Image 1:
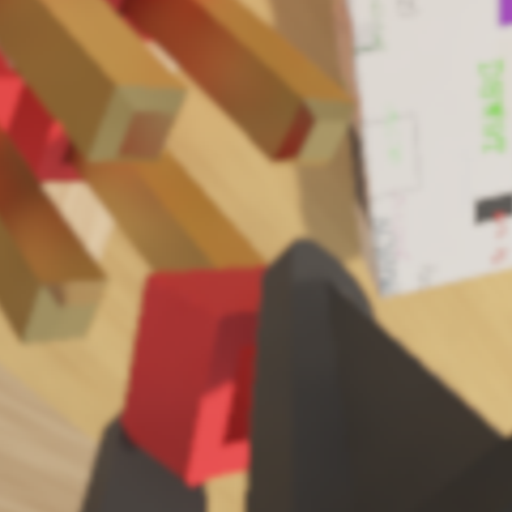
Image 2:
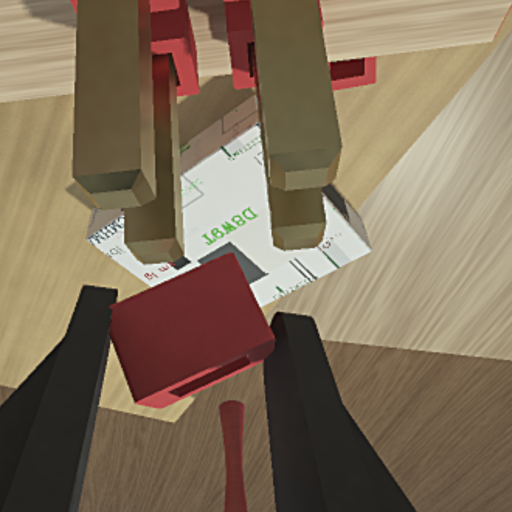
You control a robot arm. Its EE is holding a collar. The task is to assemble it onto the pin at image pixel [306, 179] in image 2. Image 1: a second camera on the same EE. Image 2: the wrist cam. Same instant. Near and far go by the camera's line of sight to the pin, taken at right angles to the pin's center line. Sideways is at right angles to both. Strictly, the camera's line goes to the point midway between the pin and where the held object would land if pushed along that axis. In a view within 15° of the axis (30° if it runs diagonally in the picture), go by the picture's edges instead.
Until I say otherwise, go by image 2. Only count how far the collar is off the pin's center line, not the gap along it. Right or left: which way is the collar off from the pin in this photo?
It's off to the left.

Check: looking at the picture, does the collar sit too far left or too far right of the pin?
Too far left

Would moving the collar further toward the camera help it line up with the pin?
Yes

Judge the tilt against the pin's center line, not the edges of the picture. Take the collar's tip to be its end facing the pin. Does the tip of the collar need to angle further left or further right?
Further right

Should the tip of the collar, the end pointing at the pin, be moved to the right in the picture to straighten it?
Yes

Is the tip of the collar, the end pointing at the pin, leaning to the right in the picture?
No
